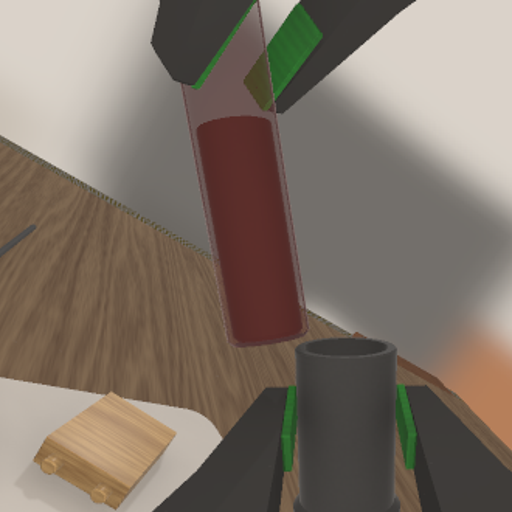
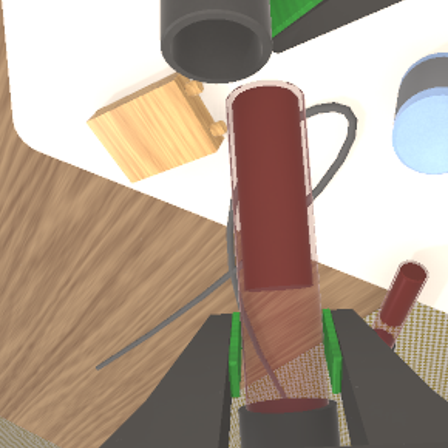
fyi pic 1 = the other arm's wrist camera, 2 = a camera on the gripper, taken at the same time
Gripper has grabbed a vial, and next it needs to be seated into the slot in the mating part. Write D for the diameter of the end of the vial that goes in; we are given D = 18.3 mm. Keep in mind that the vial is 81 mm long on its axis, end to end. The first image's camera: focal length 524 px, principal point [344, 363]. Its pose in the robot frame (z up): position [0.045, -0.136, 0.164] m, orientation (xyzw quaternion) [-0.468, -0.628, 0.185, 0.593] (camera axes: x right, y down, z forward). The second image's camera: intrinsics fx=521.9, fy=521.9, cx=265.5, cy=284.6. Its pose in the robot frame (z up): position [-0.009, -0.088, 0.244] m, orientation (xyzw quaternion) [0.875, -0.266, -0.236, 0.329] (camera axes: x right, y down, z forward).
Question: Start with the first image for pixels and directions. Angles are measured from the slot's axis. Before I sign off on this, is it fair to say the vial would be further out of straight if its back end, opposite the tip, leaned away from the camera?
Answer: Yes

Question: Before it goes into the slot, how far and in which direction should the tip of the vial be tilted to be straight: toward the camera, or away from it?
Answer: 4° away from the camera

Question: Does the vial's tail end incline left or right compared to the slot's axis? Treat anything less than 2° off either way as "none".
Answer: Left

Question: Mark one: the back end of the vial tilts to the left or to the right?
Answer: left

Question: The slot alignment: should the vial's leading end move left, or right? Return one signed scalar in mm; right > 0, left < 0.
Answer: 17.0
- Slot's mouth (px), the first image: [345, 346]
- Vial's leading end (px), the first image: [269, 339]
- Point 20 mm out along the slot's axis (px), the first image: [345, 256]
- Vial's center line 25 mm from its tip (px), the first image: [250, 225]
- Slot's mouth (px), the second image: [217, 51]
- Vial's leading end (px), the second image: [264, 96]
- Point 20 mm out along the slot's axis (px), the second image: [220, 140]
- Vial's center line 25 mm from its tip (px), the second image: [272, 202]
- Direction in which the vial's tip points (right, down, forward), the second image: [-0.07, -0.99, 0.07]
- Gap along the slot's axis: 1.8 mm
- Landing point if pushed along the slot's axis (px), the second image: [264, 89]
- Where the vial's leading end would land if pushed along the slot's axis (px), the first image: [269, 347]
